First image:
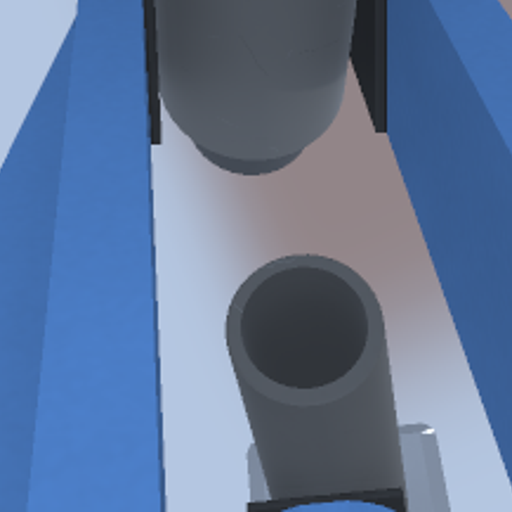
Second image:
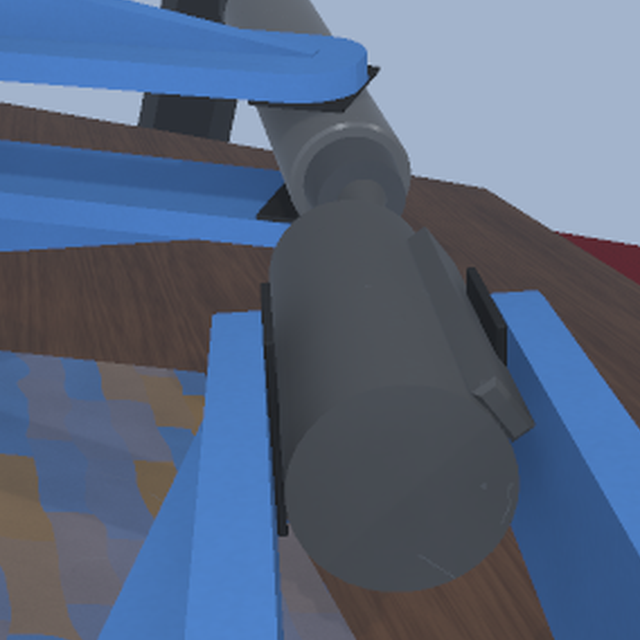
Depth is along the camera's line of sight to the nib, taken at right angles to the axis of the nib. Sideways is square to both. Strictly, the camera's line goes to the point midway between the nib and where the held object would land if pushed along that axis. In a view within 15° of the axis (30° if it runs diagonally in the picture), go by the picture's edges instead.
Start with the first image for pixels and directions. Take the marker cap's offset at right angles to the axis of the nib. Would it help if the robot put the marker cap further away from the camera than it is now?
Yes

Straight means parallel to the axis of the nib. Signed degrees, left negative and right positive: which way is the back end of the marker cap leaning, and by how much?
+9°

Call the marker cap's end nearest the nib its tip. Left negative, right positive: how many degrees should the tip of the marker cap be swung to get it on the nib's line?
9°

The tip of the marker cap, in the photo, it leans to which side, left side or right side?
left

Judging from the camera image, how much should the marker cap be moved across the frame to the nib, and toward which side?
8.3 mm toward the left

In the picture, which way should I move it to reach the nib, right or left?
left

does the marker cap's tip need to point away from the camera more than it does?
no

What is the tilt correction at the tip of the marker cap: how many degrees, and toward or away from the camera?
5° toward the camera

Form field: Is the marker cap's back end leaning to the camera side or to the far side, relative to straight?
The back end leans 5° to the camera side.
